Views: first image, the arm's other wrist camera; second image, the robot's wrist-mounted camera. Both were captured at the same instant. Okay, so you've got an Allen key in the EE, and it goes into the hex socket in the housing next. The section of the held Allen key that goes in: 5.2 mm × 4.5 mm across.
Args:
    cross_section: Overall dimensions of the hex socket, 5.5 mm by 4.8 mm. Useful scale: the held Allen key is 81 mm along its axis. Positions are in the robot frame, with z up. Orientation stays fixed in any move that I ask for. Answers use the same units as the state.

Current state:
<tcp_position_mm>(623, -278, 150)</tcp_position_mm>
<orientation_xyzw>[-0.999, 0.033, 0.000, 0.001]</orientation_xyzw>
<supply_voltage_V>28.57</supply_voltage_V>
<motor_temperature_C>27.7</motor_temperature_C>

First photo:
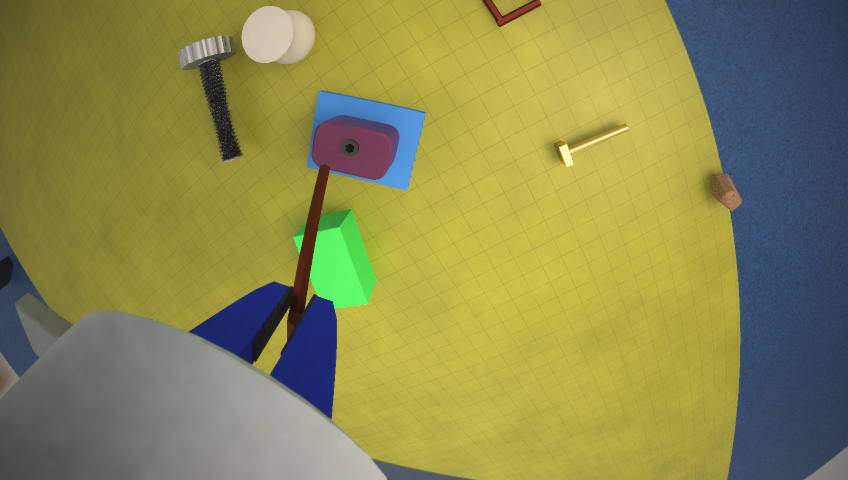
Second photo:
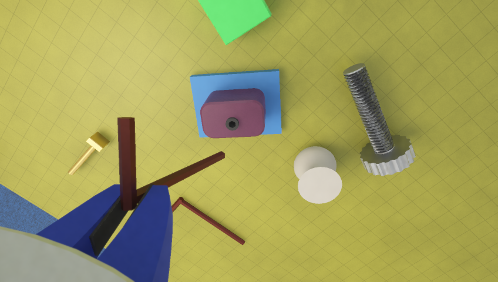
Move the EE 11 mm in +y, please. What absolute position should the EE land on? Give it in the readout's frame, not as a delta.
(623, -267, 150)
